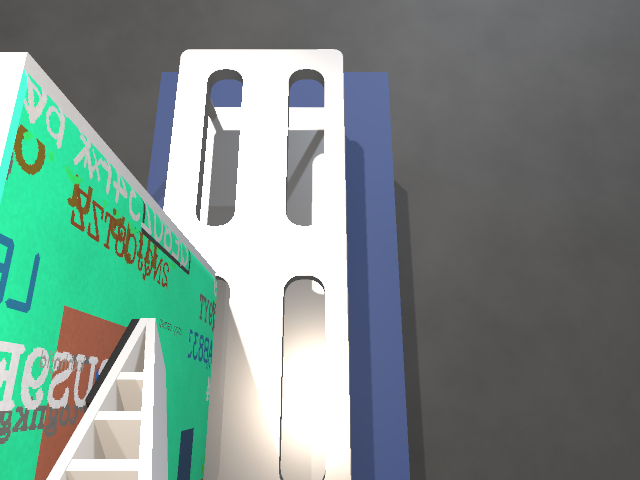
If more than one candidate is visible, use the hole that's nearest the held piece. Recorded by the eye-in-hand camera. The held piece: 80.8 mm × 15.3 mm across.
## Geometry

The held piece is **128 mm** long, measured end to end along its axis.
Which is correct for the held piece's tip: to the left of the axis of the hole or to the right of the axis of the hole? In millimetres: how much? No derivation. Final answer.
2.1 mm left

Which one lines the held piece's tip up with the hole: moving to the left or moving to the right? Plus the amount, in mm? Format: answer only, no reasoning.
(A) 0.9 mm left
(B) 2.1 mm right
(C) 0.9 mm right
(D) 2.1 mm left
B

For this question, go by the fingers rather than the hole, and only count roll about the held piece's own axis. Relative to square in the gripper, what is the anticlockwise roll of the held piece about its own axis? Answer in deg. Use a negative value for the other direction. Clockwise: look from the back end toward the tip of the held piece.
0.0

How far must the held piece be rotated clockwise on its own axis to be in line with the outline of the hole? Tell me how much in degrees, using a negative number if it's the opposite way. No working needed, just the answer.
0.0
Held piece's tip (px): (190, 375)
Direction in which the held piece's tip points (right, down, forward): [0.00, 0.31, 0.95]

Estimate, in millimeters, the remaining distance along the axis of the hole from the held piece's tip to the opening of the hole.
Can't tell exactly when looking along the axis: probably 0 to 13 mm. A look from the side would help.
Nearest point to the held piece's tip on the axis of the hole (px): (196, 375)
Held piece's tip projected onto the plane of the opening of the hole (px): (197, 376)
